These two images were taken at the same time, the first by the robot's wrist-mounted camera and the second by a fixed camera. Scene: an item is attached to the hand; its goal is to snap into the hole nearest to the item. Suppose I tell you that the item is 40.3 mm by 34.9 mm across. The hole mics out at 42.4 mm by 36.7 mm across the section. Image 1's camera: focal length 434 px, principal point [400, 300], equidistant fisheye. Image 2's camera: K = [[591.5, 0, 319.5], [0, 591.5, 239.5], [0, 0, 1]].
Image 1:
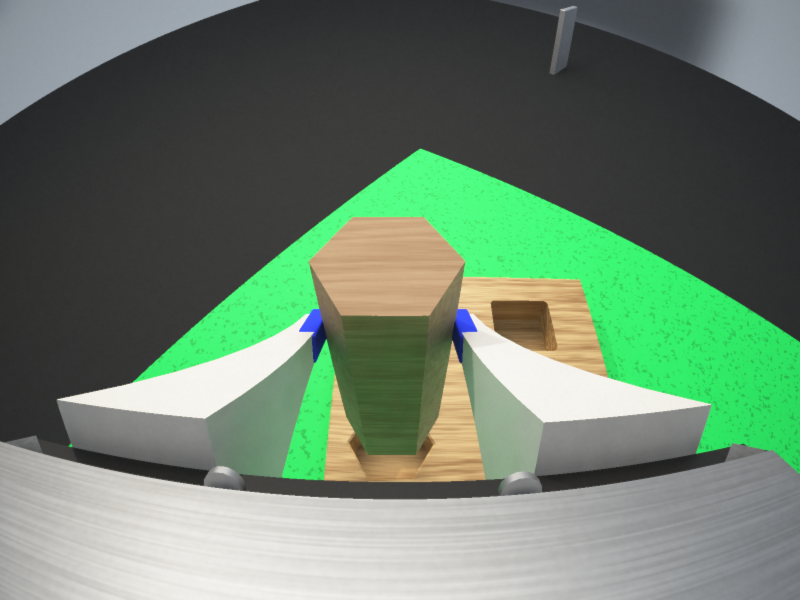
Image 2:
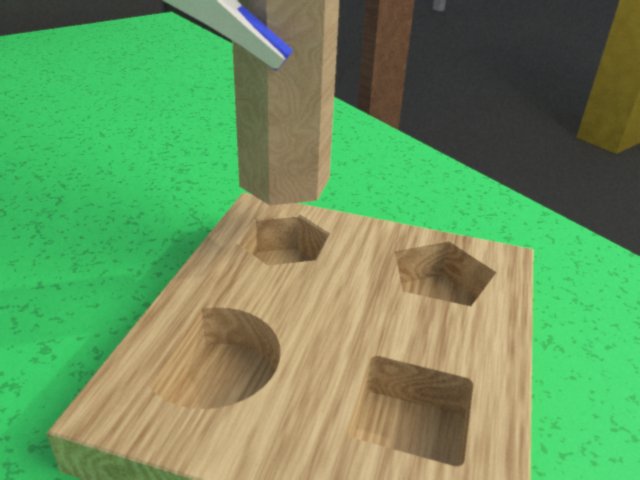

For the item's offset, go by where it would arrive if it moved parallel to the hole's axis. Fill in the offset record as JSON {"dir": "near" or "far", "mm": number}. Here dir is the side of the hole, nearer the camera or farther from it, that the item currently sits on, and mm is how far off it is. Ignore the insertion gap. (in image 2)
{"dir": "near", "mm": 1.2}
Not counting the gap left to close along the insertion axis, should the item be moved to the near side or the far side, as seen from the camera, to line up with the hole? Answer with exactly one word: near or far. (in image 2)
far
